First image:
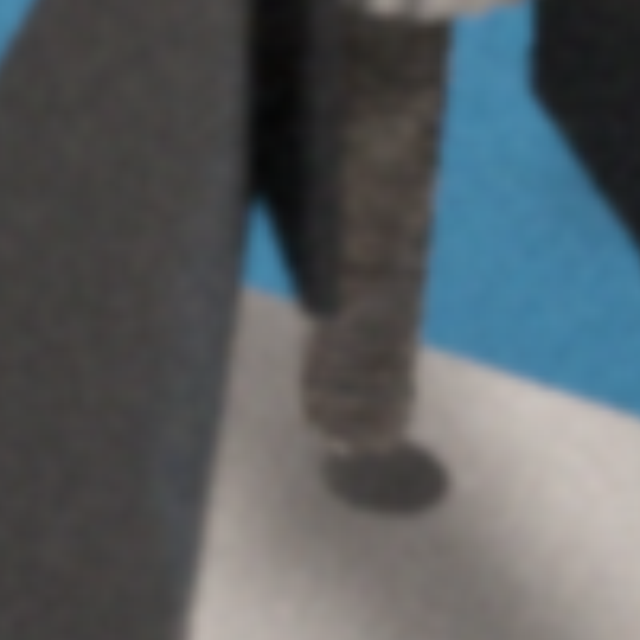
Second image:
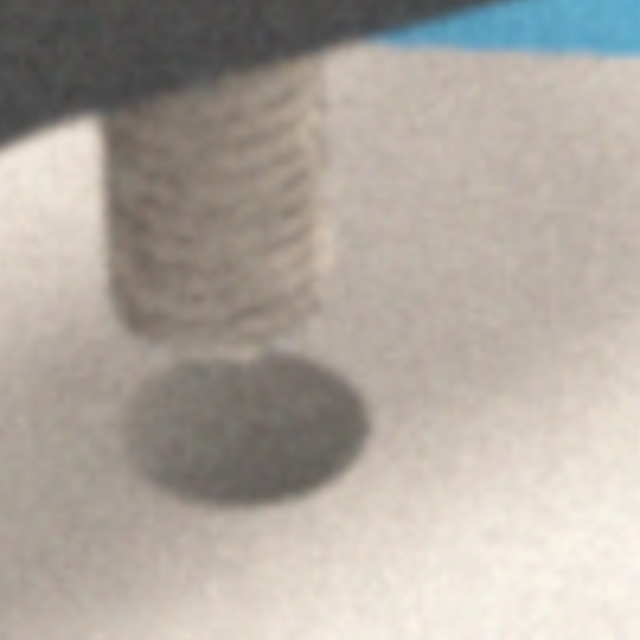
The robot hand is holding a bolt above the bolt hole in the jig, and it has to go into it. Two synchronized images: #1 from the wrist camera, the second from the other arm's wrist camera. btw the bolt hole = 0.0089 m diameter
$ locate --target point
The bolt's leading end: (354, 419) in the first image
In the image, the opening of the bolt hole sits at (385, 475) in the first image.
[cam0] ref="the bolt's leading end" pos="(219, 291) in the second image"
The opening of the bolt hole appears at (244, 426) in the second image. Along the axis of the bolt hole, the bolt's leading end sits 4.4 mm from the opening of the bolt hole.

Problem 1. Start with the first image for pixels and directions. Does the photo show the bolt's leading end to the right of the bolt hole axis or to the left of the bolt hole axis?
Left
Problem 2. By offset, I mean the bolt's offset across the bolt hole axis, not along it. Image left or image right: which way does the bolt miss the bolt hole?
Image left
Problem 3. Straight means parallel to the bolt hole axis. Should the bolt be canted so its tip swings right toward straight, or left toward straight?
Right
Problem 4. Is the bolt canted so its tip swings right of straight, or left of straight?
Left
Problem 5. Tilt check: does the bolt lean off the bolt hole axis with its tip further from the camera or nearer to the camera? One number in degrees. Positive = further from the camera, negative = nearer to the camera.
+1
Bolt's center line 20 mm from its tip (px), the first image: (379, 175)
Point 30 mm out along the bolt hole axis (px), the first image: (403, 99)
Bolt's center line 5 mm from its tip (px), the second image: (214, 183)
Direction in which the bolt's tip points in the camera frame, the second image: [-0.03, 0.76, 0.64]
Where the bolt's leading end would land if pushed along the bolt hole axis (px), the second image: (223, 388)
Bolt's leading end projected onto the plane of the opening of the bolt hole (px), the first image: (351, 472)
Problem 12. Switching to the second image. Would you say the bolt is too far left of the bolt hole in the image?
Yes
